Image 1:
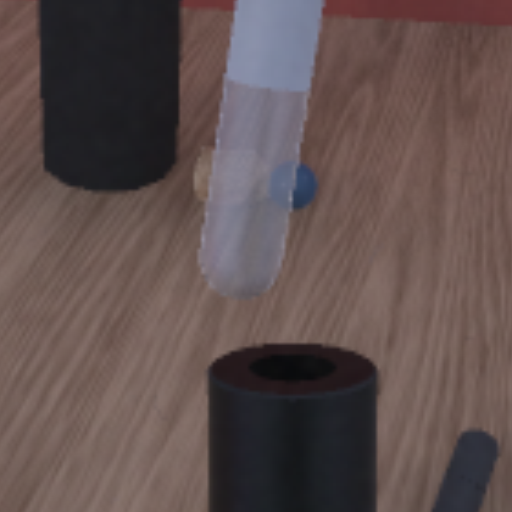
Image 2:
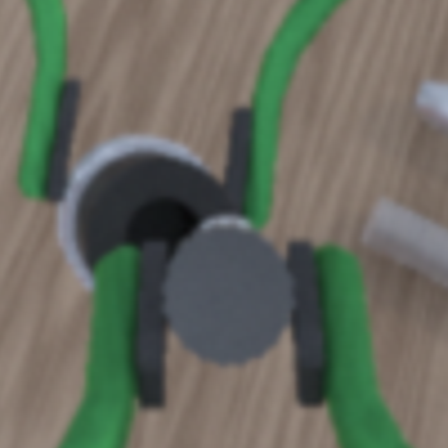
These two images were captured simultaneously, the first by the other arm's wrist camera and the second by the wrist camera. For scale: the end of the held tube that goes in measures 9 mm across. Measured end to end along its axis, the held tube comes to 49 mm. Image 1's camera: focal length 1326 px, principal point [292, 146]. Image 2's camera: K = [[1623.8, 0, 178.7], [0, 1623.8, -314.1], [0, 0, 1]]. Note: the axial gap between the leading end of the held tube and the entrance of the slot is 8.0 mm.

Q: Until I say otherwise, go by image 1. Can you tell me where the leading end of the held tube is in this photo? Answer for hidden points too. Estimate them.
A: [234, 296]
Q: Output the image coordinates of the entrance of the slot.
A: [292, 367]
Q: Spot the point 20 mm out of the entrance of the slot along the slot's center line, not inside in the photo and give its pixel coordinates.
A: [292, 189]
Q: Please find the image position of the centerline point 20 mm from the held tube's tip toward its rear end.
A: [262, 118]
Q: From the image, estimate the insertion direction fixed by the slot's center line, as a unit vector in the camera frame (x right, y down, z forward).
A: [0.00, 0.99, 0.15]
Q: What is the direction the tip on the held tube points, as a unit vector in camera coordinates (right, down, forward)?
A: [-0.15, 0.98, 0.16]
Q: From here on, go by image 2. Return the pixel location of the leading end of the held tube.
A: [227, 256]
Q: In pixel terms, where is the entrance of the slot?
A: [165, 240]
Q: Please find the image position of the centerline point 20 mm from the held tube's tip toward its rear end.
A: [227, 270]
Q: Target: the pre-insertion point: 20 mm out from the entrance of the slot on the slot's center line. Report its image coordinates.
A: [186, 257]
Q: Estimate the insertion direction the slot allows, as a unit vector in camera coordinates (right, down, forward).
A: [-0.12, 0.24, 0.96]
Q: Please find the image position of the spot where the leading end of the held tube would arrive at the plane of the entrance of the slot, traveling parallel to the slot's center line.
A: [217, 249]
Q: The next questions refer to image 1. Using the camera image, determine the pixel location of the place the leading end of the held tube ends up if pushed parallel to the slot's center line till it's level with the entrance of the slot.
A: [235, 366]
